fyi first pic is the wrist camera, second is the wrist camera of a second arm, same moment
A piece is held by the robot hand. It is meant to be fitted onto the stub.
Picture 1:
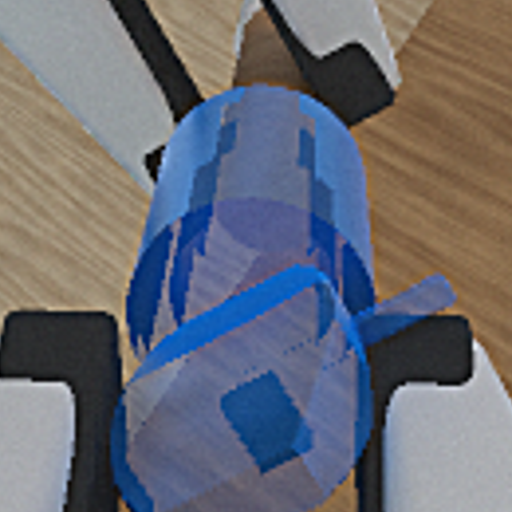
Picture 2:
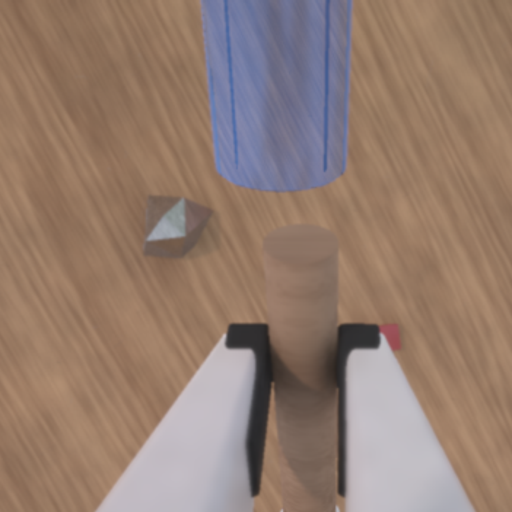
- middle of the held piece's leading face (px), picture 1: [262, 184]
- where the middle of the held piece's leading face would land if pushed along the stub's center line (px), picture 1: [267, 143]
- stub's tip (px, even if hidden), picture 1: [271, 191]
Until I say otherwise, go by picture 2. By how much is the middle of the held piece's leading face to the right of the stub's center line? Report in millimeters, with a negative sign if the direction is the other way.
-1.6
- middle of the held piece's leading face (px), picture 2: [281, 166]
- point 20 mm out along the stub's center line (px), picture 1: [261, 287]
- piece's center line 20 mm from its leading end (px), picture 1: [252, 308]
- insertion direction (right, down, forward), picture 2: [-0.01, 0.76, 0.64]
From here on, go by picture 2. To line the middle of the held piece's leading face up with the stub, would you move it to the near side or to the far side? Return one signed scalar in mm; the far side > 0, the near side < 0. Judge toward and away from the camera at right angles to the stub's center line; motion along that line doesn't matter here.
2.9
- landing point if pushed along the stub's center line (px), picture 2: [286, 257]
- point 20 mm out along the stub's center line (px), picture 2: [294, 52]
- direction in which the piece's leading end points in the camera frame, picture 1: [-0.03, -0.42, 0.91]
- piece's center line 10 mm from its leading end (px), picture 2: [278, 57]
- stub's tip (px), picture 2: [300, 242]
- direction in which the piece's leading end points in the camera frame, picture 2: [-0.03, 0.79, 0.61]
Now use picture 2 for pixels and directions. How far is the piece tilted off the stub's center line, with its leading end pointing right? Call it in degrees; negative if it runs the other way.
-1
